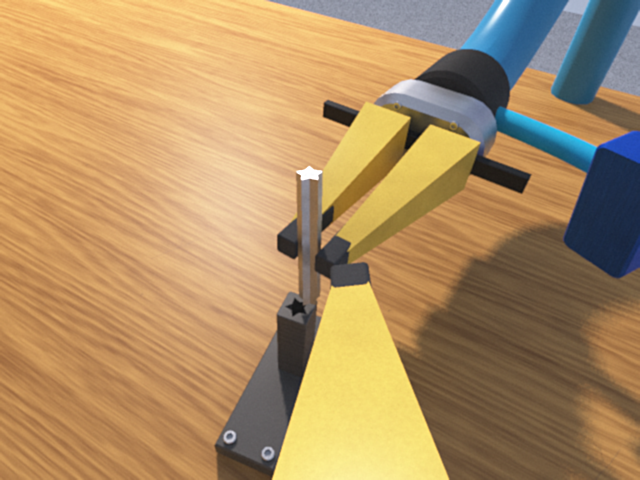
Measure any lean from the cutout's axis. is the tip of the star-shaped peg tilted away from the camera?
no

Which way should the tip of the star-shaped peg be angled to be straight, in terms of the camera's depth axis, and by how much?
Away from the camera, 6°

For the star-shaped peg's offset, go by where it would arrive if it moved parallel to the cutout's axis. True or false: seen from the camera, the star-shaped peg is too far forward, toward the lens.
False

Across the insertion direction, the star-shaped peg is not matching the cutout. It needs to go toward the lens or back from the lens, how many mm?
Toward the lens, 1 mm.

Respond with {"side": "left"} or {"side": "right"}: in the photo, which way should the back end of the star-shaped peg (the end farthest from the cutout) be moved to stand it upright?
{"side": "right"}

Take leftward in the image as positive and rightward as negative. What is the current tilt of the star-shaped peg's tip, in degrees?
-2°

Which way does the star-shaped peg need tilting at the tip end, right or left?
Left

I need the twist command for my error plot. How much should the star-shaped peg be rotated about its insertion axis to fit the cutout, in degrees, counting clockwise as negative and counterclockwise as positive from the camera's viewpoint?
13°

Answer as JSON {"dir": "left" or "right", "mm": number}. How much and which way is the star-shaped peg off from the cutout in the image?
{"dir": "right", "mm": 6}
